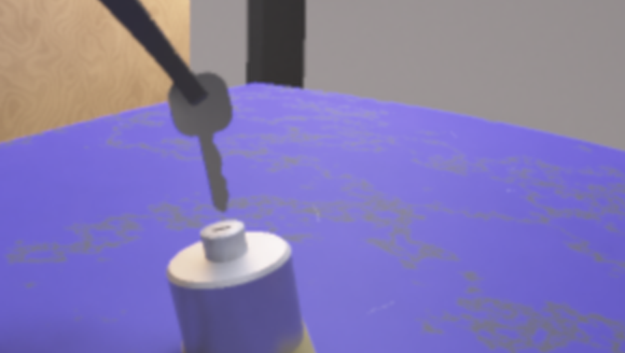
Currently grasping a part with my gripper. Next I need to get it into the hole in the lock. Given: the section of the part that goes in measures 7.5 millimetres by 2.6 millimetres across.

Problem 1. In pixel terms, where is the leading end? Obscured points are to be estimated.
[224, 212]
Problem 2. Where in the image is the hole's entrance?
[221, 228]
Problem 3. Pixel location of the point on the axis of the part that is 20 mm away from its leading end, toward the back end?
[213, 163]
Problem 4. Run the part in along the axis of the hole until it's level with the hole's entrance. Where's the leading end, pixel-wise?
[226, 221]
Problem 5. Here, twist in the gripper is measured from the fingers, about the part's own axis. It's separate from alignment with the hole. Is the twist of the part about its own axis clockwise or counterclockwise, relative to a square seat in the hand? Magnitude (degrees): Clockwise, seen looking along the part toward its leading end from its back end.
Hard to tell from this view: probably between 36° clockwise and 18° counterclockwise. I'd look again from closer, or from another side.
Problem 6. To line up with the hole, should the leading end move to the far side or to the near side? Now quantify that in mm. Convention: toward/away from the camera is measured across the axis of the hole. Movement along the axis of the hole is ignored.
Can't tell exactly from this view: probably between 13 mm to the near side and 2 mm to the near side. A closer look or another angle would help.
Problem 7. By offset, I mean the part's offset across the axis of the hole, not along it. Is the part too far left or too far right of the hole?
right
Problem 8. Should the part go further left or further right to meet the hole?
left
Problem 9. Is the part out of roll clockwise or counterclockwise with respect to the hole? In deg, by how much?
Can't tell exactly from this view: probably between 1° counterclockwise and 56° counterclockwise. A closer look or another angle would help.
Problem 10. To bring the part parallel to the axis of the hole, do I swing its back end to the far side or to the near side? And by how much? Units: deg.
10° to the near side
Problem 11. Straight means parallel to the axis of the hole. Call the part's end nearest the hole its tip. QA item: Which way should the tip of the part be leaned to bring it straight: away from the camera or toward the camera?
The tip should be leaned 10° away from the camera.
